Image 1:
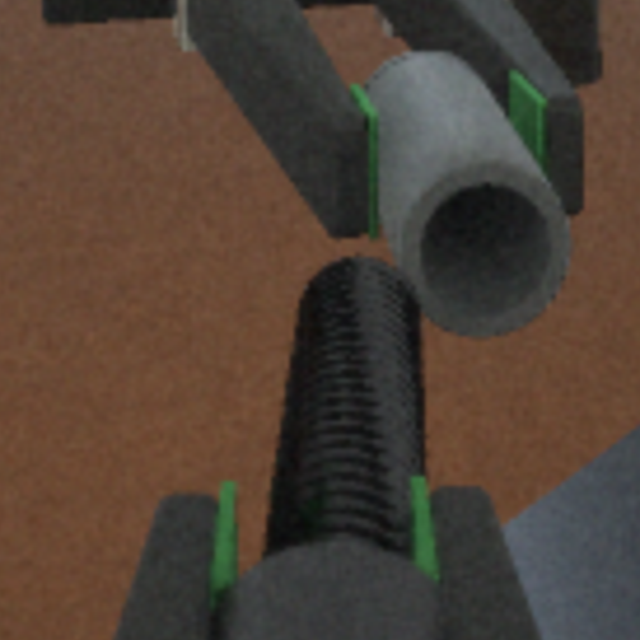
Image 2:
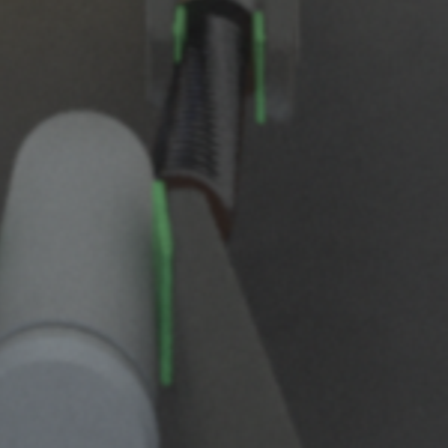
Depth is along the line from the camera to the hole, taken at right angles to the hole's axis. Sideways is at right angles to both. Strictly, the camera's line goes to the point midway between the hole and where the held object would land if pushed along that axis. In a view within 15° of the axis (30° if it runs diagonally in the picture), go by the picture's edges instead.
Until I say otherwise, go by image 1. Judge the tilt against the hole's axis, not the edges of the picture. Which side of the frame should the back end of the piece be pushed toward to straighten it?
Right
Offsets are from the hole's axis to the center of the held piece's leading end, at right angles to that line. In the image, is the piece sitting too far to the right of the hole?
No
